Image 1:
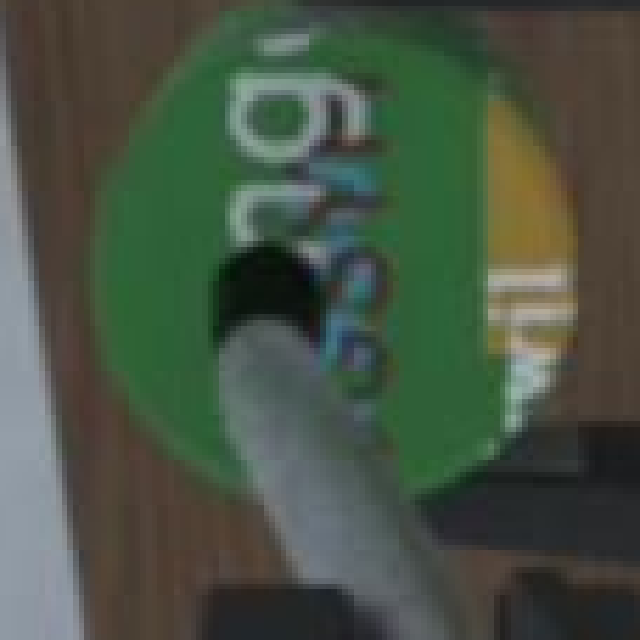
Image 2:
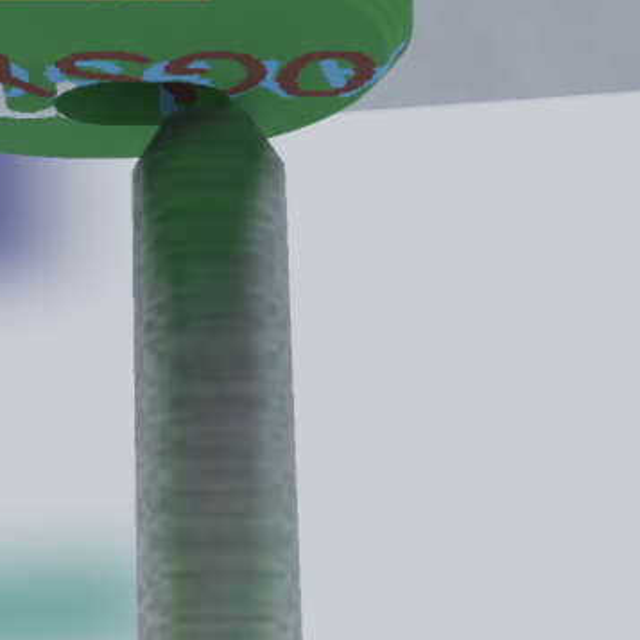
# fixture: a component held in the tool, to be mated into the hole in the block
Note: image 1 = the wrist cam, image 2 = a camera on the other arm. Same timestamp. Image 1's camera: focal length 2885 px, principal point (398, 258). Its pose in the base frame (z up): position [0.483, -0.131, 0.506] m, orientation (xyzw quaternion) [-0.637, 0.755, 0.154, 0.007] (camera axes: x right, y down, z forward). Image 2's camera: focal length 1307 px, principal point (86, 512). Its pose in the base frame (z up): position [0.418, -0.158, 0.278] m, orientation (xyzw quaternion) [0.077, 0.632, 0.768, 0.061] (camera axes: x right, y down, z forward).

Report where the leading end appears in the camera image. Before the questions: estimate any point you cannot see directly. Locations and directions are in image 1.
(259, 372)

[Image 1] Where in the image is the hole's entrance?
(267, 314)

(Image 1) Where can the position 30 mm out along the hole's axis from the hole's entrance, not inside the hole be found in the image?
(250, 394)

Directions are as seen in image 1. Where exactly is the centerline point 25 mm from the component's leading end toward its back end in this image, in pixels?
(301, 444)

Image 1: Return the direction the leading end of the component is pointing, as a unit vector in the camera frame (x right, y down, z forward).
[-0.18, -0.19, 0.96]

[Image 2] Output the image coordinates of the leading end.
(207, 123)

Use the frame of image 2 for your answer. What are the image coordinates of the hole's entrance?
(142, 104)

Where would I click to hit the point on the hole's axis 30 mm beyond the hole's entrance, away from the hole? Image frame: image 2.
(142, 503)

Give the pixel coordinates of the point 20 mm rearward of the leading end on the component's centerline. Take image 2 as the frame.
(213, 377)

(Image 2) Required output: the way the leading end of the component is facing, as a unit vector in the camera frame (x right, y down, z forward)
[0.00, -0.98, 0.20]

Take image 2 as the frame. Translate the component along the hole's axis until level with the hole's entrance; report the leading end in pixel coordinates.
(207, 107)

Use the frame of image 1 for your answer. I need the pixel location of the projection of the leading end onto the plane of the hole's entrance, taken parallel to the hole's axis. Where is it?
(260, 369)

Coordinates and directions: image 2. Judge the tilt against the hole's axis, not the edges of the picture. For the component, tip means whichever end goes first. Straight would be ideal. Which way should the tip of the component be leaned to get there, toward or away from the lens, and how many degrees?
Toward the lens, 10.3°

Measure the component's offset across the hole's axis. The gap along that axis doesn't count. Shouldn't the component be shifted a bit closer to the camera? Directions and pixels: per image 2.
Yes

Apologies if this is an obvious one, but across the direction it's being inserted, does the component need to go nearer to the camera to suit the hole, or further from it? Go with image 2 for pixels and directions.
nearer

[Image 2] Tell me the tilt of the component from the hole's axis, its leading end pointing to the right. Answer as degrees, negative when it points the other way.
-0.9

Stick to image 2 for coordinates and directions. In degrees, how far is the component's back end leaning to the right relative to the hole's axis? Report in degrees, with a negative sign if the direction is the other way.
0.9

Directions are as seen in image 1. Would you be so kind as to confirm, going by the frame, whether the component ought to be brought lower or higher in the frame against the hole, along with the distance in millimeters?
Higher, 4.9 mm

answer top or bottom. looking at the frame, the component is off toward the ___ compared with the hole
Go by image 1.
bottom

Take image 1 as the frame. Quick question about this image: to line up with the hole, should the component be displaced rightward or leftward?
It should be displaced rightward.

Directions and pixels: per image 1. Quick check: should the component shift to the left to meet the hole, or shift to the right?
It should shift to the right.
